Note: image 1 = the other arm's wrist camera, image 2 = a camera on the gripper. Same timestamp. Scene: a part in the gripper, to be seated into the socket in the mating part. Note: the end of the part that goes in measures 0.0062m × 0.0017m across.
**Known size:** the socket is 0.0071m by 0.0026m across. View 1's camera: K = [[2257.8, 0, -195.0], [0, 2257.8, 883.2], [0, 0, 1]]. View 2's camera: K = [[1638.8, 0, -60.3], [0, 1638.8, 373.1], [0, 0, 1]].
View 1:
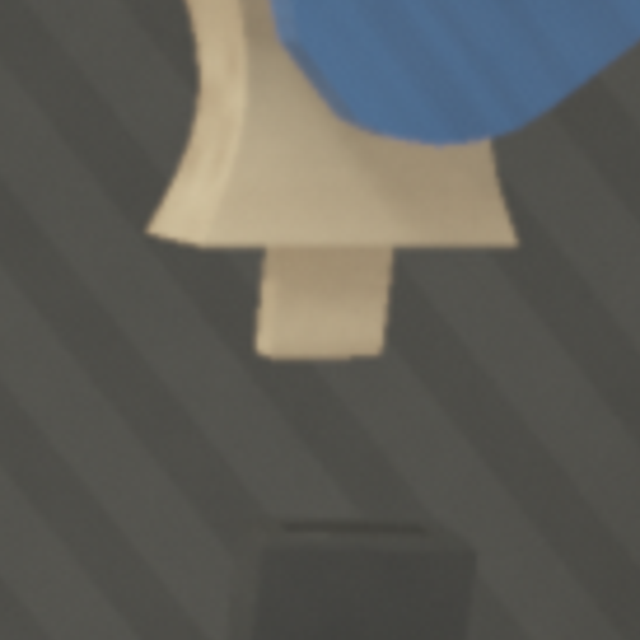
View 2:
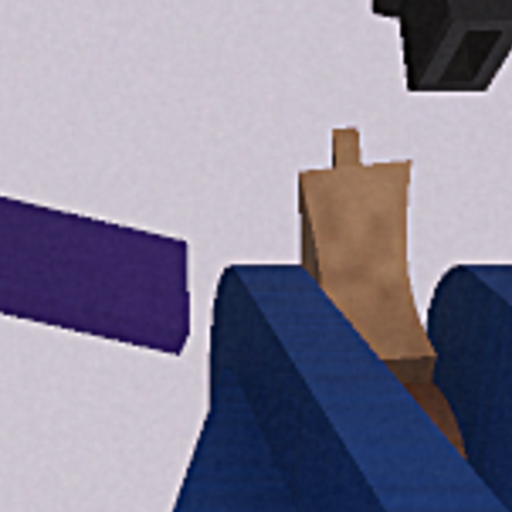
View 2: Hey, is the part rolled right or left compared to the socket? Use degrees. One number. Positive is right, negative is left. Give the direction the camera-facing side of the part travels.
-13
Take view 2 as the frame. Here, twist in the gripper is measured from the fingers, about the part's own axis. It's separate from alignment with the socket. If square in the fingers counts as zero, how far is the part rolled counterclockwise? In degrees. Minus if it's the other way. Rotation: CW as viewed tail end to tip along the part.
+13
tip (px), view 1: (318, 354)
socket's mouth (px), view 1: (355, 528)
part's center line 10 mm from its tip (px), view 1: (339, 153)
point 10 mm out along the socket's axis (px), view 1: (378, 321)
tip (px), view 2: (344, 148)
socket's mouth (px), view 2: (469, 57)
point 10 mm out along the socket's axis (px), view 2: (486, 181)
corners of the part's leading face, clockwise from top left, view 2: (332, 128), (357, 125), (355, 167), (331, 169)
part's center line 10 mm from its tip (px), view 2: (357, 277)
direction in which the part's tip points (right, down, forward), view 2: [-0.01, -0.94, 0.35]
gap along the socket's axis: 7 mm
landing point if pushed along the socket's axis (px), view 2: (335, 60)
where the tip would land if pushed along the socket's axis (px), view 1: (304, 490)
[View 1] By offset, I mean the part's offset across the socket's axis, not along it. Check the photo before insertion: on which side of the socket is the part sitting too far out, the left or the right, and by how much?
The left, 3 mm
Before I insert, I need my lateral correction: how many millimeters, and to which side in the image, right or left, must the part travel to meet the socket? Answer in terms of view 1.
3 mm, right
